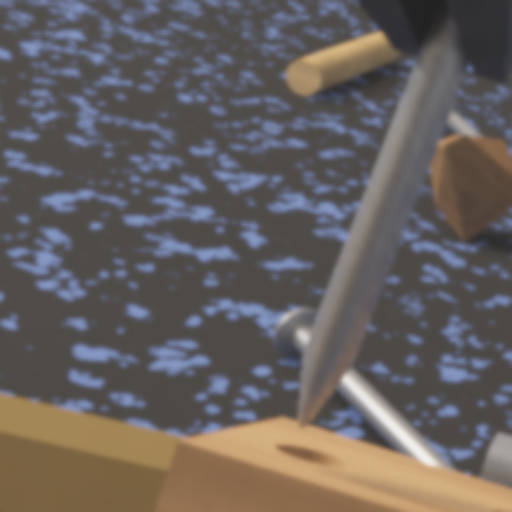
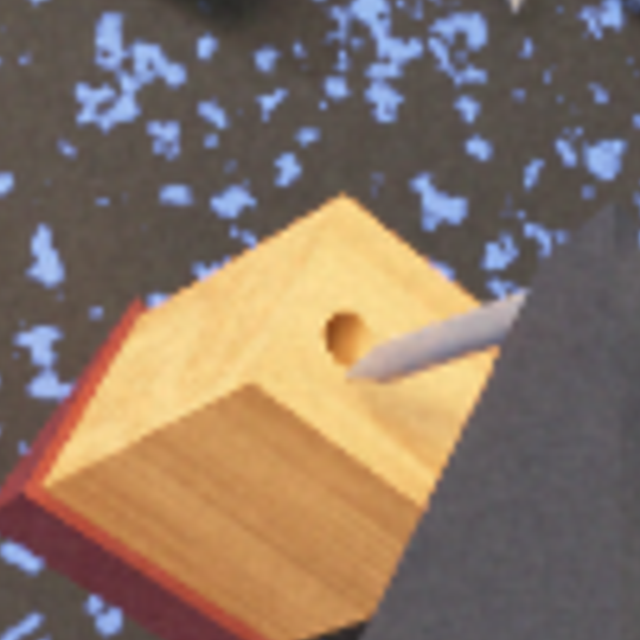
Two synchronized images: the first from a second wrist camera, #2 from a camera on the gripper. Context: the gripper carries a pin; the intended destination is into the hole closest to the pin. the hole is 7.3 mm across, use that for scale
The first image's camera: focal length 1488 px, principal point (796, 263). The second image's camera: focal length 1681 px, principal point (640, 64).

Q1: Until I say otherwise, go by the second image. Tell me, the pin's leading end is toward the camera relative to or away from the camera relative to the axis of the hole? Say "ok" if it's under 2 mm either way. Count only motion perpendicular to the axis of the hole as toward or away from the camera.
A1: Toward
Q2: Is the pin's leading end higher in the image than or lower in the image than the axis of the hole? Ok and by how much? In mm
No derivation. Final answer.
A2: Lower, 3.7 mm
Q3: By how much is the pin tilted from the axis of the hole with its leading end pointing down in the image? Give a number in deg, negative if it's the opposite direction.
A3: -4
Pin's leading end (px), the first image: (301, 427)
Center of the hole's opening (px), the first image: (312, 455)
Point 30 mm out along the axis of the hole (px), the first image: (405, 168)
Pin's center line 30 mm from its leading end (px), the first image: (415, 132)
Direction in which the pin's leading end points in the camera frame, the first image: [-0.36, 0.93, 0.00]
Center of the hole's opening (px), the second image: (349, 339)
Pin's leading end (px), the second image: (346, 376)
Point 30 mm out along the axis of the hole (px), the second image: (515, 256)
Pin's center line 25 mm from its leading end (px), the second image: (495, 325)
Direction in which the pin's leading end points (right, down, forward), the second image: [-0.73, 0.33, 0.60]
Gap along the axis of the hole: 3.5 mm
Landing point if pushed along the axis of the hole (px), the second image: (328, 385)
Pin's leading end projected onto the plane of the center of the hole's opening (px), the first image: (289, 462)
